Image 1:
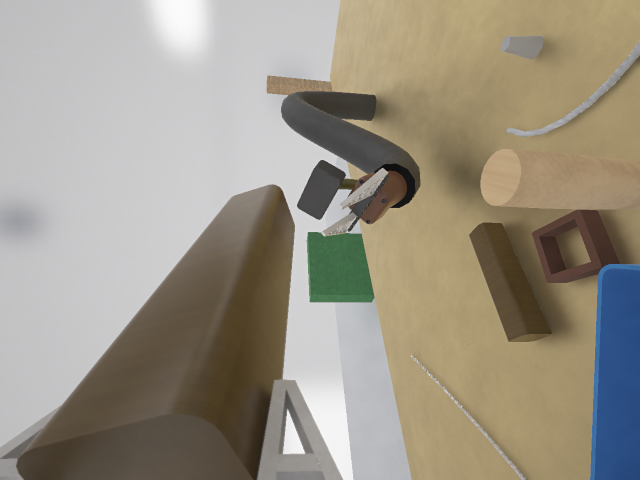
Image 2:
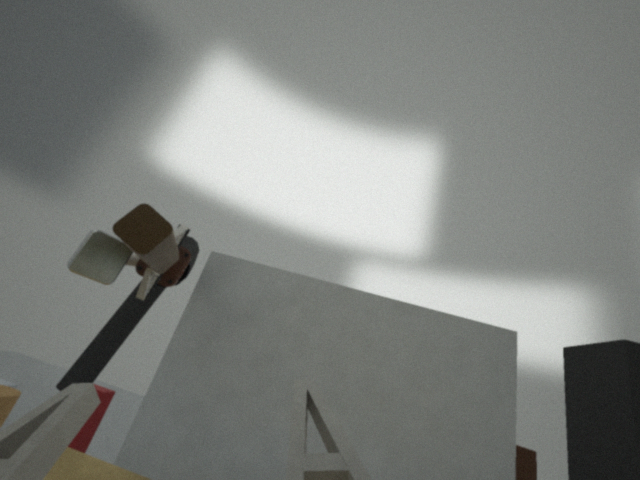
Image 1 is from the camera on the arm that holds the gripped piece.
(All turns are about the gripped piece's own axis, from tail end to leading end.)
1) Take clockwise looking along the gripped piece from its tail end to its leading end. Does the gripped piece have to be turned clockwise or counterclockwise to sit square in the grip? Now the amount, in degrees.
clockwise, 16.1 degrees

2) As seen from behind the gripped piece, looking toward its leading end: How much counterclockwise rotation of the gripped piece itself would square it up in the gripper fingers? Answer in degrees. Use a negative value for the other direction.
-16.1

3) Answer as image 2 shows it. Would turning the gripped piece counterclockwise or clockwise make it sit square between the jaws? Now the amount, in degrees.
counterclockwise, 16.1 degrees

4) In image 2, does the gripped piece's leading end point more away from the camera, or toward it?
toward

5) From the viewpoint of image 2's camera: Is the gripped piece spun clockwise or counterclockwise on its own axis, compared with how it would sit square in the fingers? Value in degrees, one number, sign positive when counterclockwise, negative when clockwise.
-16.1
